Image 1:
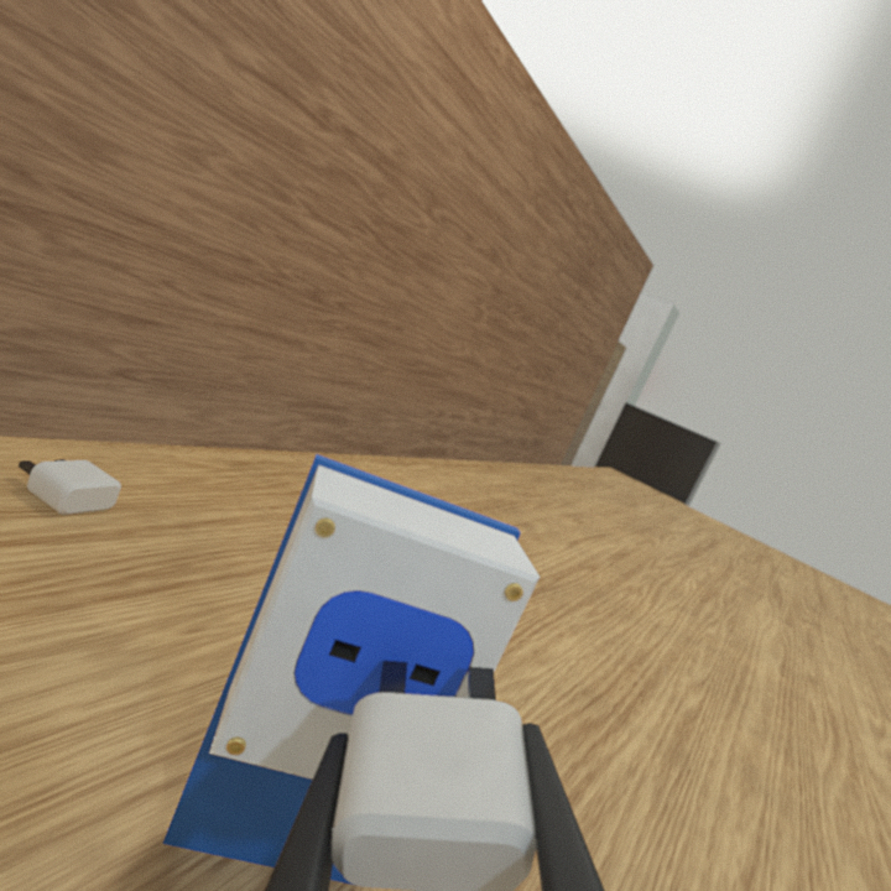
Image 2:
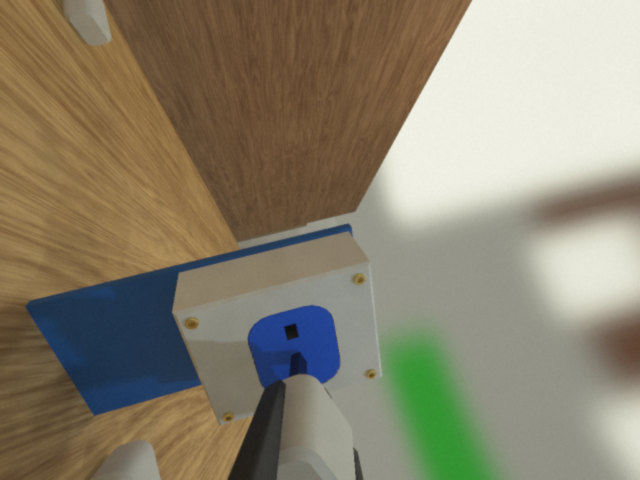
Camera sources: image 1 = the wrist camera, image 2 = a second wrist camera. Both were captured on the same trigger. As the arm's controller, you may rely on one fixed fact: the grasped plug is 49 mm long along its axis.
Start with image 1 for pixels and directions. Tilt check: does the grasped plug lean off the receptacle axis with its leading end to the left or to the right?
Right
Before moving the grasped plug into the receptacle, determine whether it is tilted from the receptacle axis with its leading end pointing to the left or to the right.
Right
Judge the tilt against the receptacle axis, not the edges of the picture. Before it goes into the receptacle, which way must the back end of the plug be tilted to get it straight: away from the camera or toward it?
The back end must be tilted 10° toward the camera.
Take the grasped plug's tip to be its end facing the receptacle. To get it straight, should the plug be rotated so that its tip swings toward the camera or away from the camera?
Away from the camera
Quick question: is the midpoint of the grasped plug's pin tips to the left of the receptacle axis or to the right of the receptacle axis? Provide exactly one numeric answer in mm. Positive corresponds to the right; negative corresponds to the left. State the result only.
13
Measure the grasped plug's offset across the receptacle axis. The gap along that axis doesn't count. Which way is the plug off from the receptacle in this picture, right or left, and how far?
Right, 13 mm
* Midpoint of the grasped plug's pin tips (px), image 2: (312, 376)
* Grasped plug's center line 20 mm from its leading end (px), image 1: (436, 734)
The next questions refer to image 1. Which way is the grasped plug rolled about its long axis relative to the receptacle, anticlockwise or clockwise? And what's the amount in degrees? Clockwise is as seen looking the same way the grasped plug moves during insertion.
Anticlockwise, 19 deg
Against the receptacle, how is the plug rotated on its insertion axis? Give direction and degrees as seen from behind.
Anticlockwise 19°
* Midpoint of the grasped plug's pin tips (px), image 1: (437, 668)
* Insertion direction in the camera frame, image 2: [-0.23, -0.43, 0.88]
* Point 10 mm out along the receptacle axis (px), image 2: (301, 370)
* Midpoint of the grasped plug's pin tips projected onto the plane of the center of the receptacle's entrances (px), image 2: (311, 372)
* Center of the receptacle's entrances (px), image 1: (385, 663)
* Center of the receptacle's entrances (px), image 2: (296, 352)
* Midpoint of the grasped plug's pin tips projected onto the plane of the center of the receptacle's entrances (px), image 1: (436, 663)
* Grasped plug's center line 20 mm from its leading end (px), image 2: (310, 416)
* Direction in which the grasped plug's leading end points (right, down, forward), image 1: [0.01, -0.42, 0.91]
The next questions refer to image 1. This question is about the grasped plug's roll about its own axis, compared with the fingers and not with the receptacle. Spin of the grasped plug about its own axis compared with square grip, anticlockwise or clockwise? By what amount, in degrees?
Clockwise, 10 deg
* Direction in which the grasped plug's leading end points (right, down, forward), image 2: [0.01, -0.42, 0.91]
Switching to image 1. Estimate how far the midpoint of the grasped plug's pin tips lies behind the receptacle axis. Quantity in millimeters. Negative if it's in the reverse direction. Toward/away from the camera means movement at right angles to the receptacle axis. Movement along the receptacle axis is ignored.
3
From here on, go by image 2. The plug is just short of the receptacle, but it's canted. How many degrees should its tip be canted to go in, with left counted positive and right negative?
+13°
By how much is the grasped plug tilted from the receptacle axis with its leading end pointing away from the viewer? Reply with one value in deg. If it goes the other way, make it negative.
4
